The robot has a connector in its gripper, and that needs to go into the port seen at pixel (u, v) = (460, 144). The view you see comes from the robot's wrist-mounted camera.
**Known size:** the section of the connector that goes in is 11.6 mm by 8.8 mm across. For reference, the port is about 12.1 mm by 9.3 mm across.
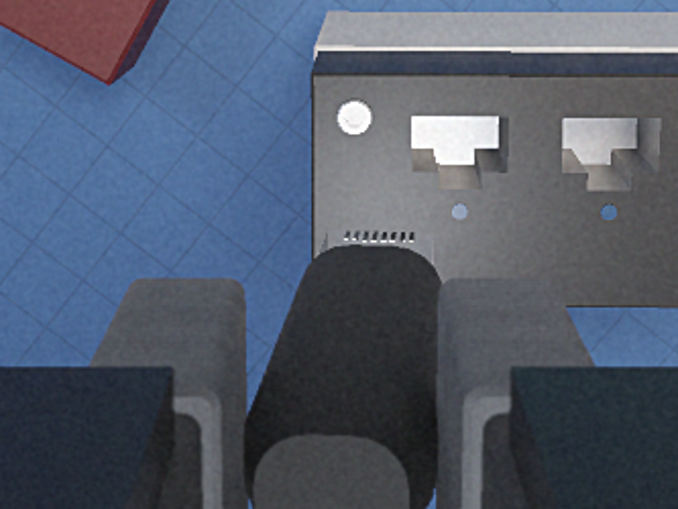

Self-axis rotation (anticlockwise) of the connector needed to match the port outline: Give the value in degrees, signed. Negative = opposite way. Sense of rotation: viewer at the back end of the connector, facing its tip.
0.0
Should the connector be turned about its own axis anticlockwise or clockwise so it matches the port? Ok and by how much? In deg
0.0°
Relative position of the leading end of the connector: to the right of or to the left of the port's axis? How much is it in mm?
Left, 10.0 mm
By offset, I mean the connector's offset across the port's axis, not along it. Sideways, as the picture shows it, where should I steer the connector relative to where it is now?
Further right
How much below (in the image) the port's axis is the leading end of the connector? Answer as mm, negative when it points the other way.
8.3
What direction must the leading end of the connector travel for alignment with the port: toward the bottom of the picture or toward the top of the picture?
Up
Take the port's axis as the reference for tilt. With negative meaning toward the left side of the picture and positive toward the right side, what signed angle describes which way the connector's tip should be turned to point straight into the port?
-3.5°
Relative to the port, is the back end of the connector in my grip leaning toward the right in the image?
No
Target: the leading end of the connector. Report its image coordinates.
[380, 259]
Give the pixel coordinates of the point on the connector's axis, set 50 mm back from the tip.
[339, 455]
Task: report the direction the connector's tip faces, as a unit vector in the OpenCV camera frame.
[0.09, -0.19, 0.98]
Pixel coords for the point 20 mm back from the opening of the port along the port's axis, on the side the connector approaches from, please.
[471, 181]
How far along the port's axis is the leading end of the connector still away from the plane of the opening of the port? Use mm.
Unclear from nearly end-on: probably 15 to 33 mm. A look from the side would help.
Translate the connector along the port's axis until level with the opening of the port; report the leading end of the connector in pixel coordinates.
[380, 208]
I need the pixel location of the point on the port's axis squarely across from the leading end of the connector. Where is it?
[472, 187]
